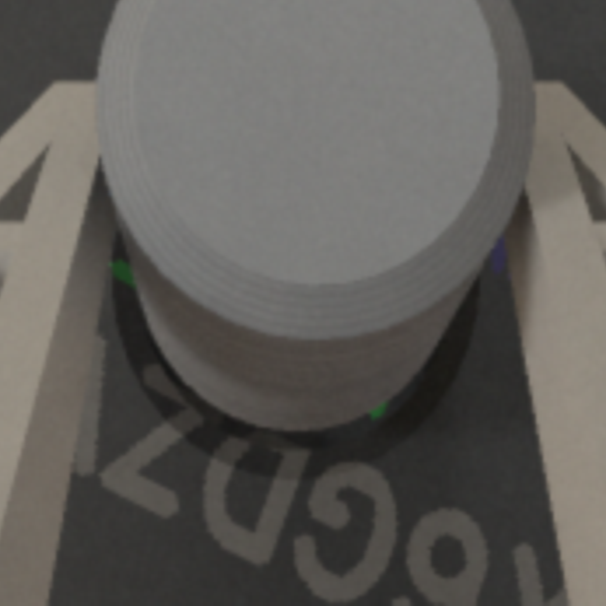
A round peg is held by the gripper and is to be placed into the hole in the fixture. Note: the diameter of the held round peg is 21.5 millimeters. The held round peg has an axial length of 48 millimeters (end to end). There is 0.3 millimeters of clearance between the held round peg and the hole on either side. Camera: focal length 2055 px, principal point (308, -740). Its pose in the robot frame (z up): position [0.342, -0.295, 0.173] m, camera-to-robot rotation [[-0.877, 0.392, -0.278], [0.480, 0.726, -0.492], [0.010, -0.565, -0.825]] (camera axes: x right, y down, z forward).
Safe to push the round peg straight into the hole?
Yes. It's lined up and straight, so slide it straight in.

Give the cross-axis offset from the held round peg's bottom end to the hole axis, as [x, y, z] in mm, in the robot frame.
[0.1, 0.1, 0.0]

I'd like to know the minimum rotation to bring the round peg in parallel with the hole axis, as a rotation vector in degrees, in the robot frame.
[0, 1, 0]

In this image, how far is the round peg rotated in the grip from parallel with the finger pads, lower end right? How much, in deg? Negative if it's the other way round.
-1

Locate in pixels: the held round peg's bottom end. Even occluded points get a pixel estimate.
(296, 250)

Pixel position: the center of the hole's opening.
(296, 265)

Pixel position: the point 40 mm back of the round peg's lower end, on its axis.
(313, 118)

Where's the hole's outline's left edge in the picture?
(137, 265)

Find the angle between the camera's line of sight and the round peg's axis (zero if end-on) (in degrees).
9°

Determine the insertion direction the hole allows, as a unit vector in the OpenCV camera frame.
[-0.01, 0.56, 0.83]

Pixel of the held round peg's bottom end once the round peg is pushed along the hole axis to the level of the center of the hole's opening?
(296, 263)
